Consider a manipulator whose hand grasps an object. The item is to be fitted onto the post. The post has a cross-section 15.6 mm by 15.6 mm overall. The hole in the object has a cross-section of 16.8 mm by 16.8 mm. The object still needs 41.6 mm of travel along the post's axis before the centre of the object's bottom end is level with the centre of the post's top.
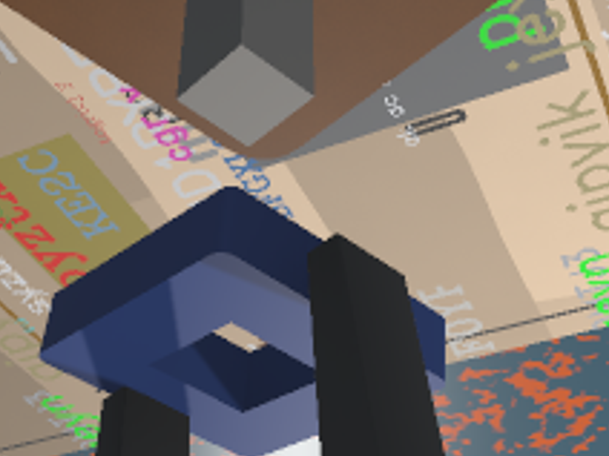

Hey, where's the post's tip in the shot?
[244, 98]

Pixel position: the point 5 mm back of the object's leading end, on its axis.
[241, 339]

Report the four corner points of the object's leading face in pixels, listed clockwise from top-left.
[47, 296], [231, 179], [451, 319], [255, 403]

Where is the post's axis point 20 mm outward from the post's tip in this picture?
[241, 189]

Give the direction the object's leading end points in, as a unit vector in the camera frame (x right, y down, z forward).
[0.11, -0.81, 0.58]

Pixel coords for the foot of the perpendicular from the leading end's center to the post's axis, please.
[236, 306]

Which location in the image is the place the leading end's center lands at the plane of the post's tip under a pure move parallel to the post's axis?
[252, 99]

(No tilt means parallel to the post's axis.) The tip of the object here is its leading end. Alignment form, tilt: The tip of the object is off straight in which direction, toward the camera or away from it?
The tip is off straight by 5° toward the camera.

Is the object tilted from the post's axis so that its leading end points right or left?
Right
